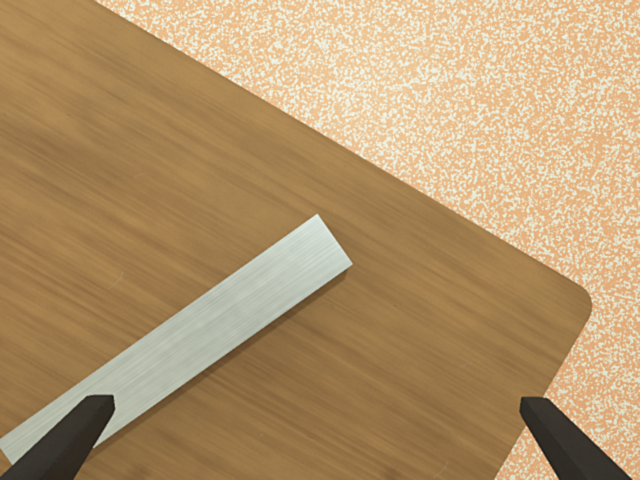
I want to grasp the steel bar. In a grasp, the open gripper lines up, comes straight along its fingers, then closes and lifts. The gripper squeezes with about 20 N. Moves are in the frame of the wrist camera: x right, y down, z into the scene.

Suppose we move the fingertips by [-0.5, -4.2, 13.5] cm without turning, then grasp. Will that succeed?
No

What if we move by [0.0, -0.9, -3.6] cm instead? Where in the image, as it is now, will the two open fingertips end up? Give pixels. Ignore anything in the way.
[26, 423] and [605, 426]

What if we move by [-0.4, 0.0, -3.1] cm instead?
[21, 458] and [567, 461]

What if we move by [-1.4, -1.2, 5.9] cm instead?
[144, 318] and [416, 319]
